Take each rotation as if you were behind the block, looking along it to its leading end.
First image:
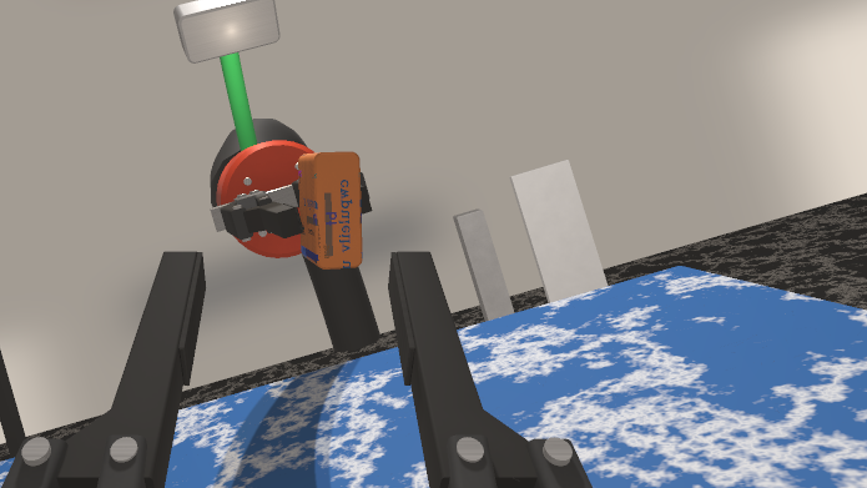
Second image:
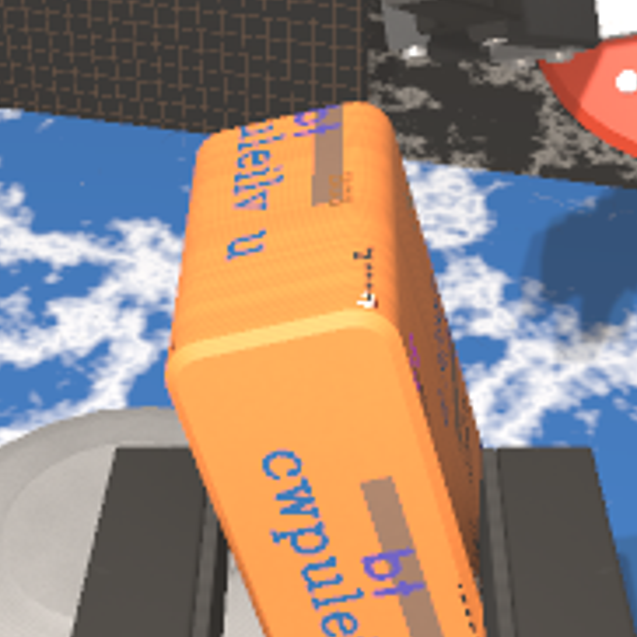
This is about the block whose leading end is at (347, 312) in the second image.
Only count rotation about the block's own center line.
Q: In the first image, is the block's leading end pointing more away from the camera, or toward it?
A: Toward
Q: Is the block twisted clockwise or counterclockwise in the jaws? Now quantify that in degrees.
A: 15 deg counterclockwise
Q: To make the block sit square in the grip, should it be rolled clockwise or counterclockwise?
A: Clockwise
